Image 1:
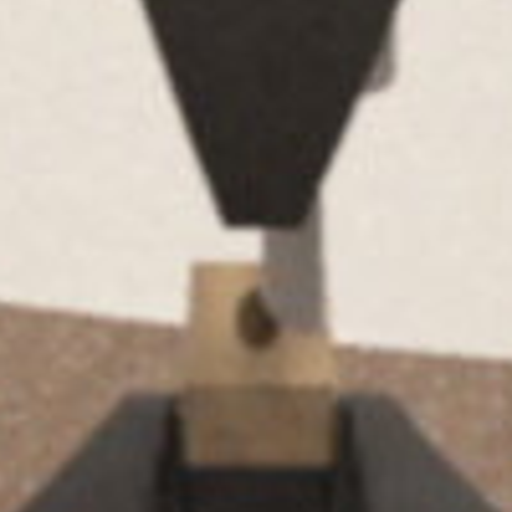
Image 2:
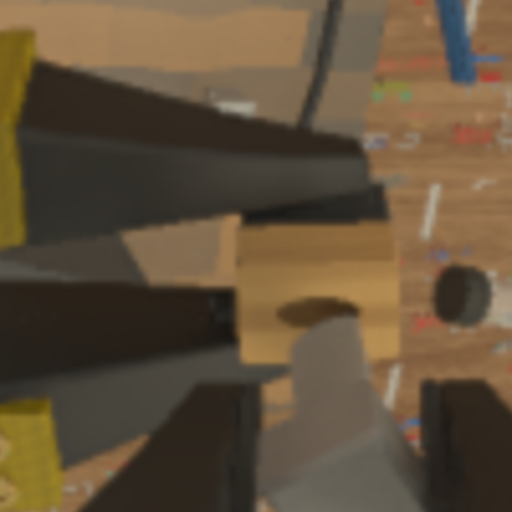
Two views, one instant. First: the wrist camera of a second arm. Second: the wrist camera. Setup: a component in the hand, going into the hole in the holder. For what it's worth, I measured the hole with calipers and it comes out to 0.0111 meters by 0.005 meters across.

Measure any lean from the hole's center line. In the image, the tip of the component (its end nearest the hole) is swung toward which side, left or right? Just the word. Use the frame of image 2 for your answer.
left

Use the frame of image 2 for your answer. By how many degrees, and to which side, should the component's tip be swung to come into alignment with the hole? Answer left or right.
3 degrees, right
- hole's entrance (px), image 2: (318, 313)
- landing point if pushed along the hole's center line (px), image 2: (323, 336)
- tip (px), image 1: (293, 311)
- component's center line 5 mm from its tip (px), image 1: (292, 270)
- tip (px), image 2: (323, 338)
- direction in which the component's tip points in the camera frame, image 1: [0.03, 0.91, 0.40]
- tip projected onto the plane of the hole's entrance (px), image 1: (293, 314)
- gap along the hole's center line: 0.5 mm
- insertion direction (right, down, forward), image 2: [-0.02, -0.35, 0.94]
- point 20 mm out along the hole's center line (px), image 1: (258, 152)

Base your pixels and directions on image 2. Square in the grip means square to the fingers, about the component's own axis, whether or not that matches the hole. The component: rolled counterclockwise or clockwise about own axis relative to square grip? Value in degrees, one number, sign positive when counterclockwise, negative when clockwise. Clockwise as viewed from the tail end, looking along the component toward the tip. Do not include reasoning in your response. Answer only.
29

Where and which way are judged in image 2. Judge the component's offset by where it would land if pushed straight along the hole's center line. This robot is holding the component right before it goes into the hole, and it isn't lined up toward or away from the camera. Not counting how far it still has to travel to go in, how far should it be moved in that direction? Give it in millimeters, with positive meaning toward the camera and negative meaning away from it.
+3.7 mm

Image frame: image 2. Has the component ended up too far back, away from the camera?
Yes

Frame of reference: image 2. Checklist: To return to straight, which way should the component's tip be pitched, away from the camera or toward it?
The tip should be pitched 2° toward the camera.
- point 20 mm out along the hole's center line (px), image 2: (322, 397)

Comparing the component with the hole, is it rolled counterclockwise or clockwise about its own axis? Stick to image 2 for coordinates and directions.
counterclockwise
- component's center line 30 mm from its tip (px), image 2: (344, 467)
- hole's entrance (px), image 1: (258, 318)
